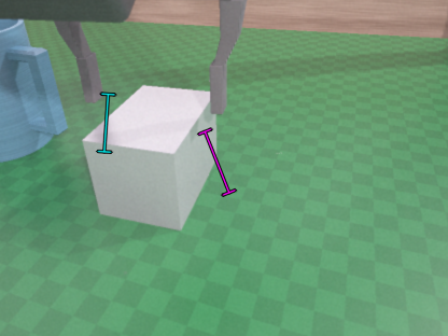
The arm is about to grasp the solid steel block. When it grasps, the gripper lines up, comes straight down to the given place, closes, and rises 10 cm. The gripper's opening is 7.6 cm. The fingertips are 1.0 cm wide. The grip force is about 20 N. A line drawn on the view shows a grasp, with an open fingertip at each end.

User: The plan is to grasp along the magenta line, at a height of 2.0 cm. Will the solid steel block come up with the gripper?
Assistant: No.
